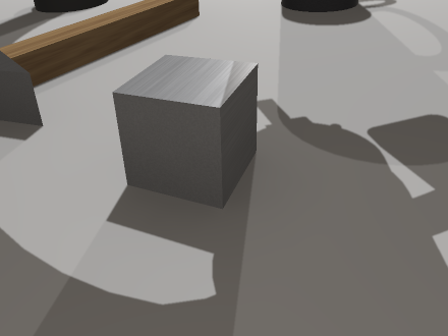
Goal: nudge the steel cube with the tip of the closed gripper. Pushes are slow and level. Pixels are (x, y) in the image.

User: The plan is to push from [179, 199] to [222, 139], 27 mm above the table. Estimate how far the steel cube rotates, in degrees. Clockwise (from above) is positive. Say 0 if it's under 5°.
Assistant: -26
